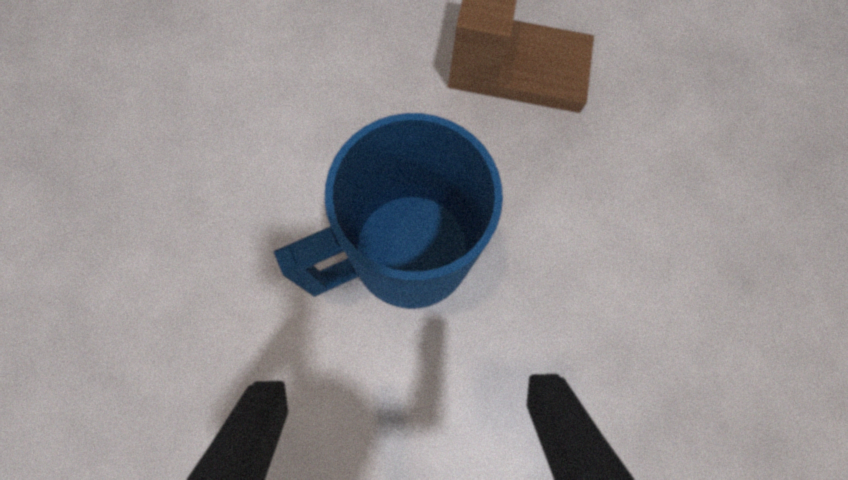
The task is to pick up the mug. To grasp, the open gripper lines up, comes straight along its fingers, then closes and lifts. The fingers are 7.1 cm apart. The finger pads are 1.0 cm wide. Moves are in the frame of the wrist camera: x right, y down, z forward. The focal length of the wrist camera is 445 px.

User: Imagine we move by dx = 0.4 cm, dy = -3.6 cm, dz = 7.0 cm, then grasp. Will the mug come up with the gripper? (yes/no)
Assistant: no
